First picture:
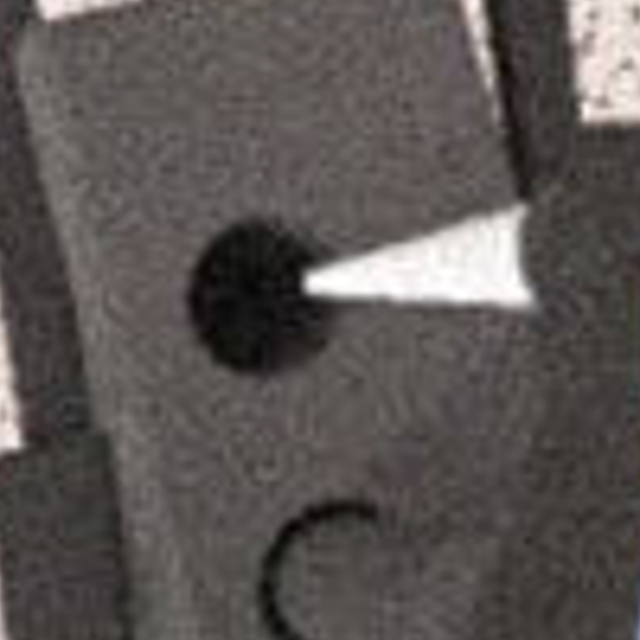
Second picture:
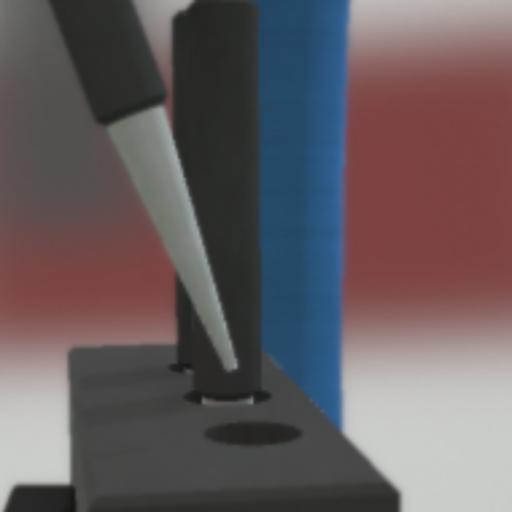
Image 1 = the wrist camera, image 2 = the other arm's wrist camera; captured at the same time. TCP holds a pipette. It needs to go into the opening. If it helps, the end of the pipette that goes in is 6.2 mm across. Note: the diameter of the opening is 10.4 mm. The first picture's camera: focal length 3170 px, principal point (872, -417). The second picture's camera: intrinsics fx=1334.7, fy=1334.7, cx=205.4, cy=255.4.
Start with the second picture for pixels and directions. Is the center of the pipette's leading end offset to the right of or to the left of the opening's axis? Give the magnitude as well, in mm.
2.1 mm left

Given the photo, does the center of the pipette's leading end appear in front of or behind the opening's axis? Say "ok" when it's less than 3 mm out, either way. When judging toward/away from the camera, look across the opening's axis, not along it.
ok

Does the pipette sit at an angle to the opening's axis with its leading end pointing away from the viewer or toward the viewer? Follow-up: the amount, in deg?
2.8° toward

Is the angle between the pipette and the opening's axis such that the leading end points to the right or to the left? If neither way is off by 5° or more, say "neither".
right

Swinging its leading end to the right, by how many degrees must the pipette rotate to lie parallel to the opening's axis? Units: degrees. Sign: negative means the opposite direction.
-20.2
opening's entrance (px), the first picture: (267, 296)
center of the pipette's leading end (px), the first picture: (316, 281)
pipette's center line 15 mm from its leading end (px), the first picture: (444, 265)
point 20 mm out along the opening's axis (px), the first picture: (319, 275)
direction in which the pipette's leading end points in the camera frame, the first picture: [-0.64, 0.23, 0.74]
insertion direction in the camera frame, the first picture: [-0.33, 0.27, 0.91]
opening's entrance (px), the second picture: (252, 433)
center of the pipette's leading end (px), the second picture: (231, 369)
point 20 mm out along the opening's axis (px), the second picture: (250, 241)
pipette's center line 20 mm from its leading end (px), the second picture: (162, 187)
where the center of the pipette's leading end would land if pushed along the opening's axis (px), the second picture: (232, 433)
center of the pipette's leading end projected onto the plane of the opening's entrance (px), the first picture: (298, 288)
